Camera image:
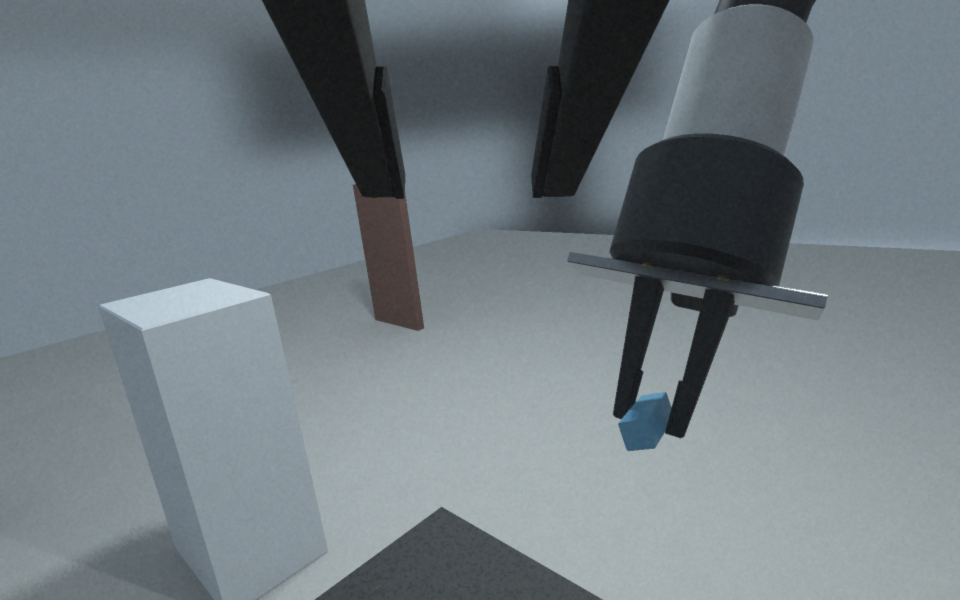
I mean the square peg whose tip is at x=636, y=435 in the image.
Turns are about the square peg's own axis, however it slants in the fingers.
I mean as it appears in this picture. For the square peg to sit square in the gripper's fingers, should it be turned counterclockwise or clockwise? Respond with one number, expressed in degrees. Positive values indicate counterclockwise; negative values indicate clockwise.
-27
